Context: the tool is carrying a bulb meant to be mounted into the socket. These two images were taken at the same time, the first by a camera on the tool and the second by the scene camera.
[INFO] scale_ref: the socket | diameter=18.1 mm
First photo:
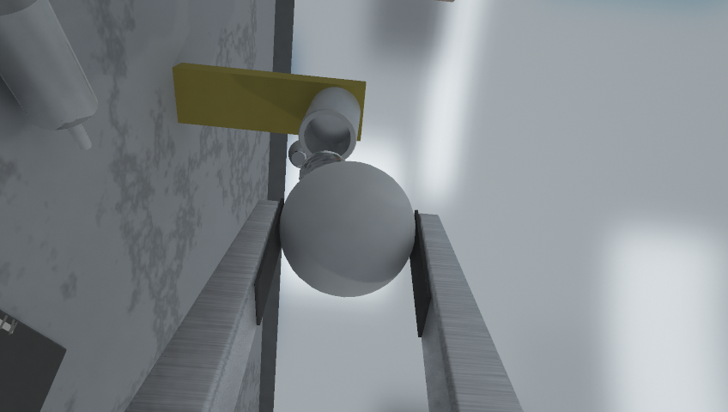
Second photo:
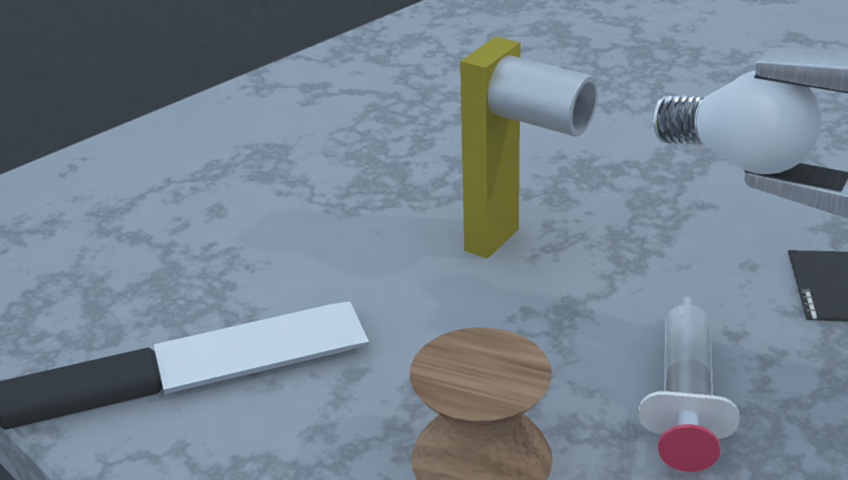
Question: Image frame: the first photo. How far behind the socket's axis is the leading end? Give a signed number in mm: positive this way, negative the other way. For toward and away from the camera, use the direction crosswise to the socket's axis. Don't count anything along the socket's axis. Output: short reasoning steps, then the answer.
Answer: The first photo: leading end at (324, 173), socket at (327, 137)
The second photo: leading end at (664, 119), socket at (584, 106)
Let g be the gap along the axis, d the offset away from the first photo's camera, and s the offset to the right in the first photo
s ≈ 2.5 mm
In the first photo it looks 11.5 mm out along the axis: 0.35 g + 0.94 d - 0.02 s = 11.5
In the second photo it looks 28.0 mm out along the axis: 0.92 g + 0.37 d - 0.12 s = 28.0
Solving: g = 30.4 mm, d = 1.0 mm
=> +1.0
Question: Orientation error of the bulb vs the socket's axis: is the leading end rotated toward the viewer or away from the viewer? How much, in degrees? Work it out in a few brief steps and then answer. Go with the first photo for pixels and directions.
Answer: Leading end at (324, 173)
50 mm back along its center line: (358, 254)
If it were straight, that would be at (299, 263)
The difference has a component of 19.5 px toward the viewer
At about 3.58 px/mm, that's 19.5 / 3.58 = 5.4 mm
Its rear end leans asin(5.4 / 50) = 6° that way, so its leading end points away from the viewer
=> 6° away
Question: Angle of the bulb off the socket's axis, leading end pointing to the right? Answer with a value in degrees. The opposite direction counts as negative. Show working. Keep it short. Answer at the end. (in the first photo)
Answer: Leading end at (324, 173)
50 mm back along its center line: (358, 254)
If it were straight, that would be at (299, 263)
The difference has a component of 53.8 px to the right
At about 4.33 px/mm, that's 53.8 / 4.33 = 12.4 mm
Its rear end leans asin(12.4 / 50) = 14° that way, so its leading end points to the left
=> -14
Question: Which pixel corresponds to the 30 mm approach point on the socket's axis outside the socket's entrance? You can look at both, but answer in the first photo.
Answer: (317, 168)
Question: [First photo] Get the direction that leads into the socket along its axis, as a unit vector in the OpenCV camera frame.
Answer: [0.03, -0.47, 0.88]
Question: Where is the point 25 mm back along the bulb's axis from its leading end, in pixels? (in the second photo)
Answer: (730, 120)
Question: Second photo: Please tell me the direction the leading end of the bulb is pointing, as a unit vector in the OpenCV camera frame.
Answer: [-0.76, -0.08, 0.65]
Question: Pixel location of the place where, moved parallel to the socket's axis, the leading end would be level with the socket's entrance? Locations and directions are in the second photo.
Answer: (586, 99)
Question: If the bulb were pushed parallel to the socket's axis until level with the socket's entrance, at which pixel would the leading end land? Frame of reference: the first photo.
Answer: (332, 141)
